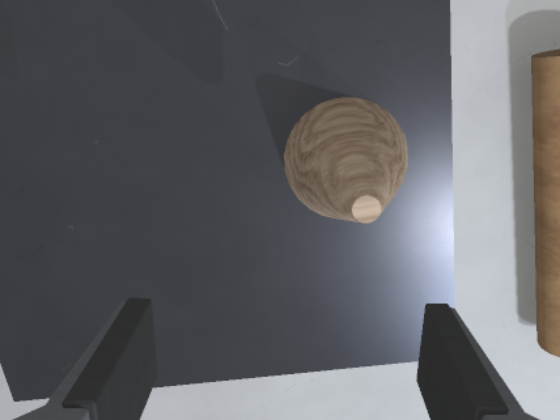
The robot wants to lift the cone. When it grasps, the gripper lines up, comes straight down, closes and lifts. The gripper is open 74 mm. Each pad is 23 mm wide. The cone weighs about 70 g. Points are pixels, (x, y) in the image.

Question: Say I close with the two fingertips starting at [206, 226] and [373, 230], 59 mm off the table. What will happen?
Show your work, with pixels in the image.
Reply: Way in: a finger hits the cone at [380, 213].
Answer: A finger hits the cone on the way in.
